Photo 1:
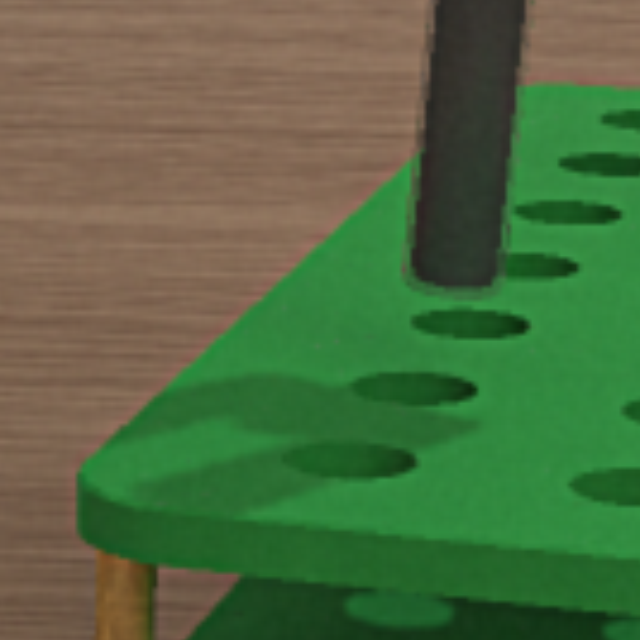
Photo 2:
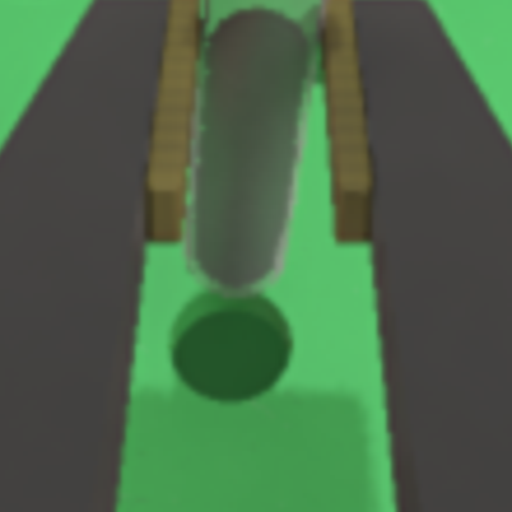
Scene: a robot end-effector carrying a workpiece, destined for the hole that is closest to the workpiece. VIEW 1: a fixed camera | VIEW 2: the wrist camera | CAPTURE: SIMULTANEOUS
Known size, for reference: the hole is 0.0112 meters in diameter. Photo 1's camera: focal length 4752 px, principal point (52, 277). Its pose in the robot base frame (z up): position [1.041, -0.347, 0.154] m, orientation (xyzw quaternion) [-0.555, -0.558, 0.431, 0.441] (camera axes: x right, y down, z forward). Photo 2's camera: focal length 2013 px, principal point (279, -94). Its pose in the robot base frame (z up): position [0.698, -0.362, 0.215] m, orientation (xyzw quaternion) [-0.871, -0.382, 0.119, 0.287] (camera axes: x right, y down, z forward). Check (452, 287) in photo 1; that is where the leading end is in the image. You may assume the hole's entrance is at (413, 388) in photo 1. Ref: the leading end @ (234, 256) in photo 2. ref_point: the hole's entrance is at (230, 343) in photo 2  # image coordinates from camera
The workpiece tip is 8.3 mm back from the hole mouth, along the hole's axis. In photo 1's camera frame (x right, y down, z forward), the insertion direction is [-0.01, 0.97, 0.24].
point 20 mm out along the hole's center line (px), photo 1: (421, 164)
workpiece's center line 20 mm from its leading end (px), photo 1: (474, 64)
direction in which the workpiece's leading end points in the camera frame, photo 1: [-0.08, 0.96, 0.26]
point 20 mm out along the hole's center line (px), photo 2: (228, 242)
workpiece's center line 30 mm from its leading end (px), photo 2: (256, 71)
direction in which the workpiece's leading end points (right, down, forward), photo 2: [-0.07, 0.61, 0.79]
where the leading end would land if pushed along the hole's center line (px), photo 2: (235, 297)
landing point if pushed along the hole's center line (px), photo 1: (448, 379)
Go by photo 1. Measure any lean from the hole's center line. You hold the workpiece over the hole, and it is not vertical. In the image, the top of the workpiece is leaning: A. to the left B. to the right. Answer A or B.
B
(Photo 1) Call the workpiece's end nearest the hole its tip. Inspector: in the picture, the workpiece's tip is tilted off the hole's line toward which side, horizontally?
Left
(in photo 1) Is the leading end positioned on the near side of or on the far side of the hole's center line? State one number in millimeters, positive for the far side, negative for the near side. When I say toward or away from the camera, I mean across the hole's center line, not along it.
+3
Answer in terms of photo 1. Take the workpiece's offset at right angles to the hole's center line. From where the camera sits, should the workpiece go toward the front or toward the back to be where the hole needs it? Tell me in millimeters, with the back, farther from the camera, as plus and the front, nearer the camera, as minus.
-3 mm
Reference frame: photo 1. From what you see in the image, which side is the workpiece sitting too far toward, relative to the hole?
The right
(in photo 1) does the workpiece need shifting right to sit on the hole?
no
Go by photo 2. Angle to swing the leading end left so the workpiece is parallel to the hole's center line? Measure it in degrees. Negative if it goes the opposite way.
-3
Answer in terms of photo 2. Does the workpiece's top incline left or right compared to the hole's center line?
right
